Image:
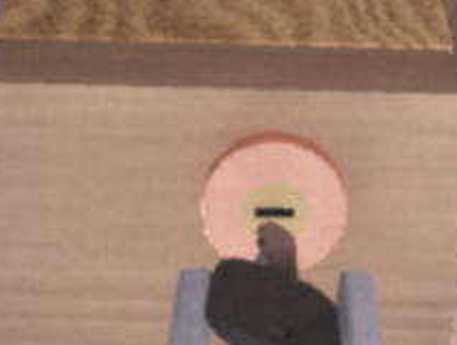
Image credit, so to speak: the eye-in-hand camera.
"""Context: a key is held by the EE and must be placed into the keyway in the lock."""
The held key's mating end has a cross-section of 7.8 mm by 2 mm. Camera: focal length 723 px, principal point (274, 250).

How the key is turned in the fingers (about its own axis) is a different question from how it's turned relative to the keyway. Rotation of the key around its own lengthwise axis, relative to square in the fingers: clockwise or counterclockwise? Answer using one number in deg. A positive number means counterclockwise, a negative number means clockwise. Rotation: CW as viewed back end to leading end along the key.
-22.9

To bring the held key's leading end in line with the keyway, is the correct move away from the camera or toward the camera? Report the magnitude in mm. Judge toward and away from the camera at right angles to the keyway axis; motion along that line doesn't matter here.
1.7 mm away

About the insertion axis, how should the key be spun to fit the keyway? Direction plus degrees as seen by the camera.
CCW 22.9°

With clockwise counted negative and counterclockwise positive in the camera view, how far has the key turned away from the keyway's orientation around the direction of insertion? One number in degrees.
-22.9°

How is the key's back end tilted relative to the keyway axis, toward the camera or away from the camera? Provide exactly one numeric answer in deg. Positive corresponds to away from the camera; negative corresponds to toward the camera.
-0.3
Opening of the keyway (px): (274, 212)
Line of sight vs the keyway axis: 24.9 deg
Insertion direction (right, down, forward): [0.00, -0.47, 0.88]
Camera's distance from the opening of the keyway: 14.9 cm
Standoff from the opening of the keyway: 10.6 mm
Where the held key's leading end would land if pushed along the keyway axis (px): (274, 204)
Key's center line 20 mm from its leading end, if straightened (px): (274, 280)
